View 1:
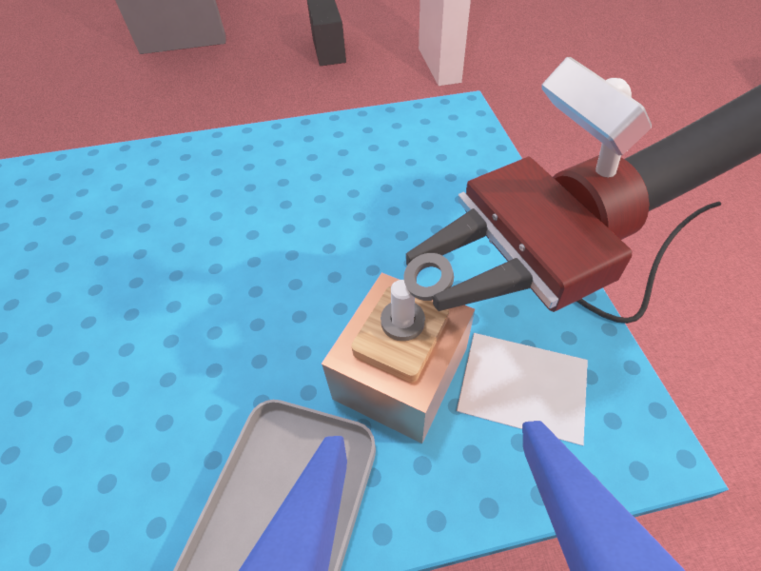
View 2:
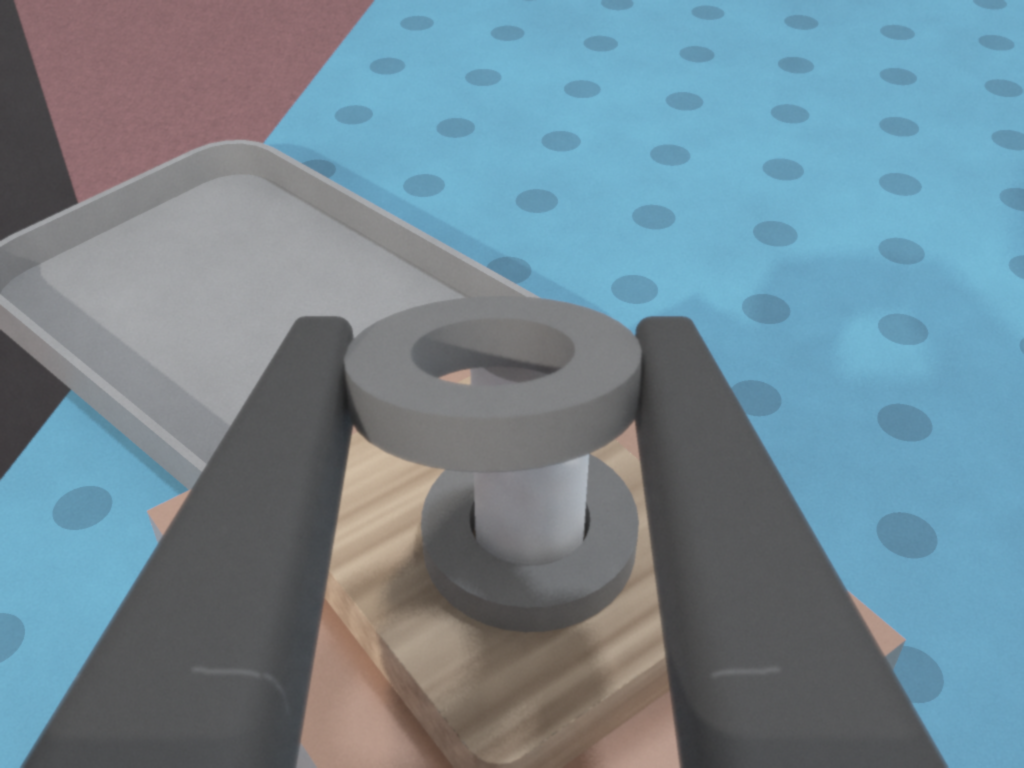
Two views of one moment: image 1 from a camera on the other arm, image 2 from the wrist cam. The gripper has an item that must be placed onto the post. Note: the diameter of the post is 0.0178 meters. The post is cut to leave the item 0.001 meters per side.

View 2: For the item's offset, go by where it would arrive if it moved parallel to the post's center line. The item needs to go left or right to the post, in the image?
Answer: Right
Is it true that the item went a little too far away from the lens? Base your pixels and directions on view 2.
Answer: No
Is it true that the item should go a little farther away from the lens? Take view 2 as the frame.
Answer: Yes
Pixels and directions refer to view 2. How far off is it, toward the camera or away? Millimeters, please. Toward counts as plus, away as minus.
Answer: +19.3 mm
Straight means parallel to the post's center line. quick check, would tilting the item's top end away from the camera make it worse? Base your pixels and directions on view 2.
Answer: yes
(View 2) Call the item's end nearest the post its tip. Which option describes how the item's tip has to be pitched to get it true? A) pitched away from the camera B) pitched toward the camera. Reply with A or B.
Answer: A
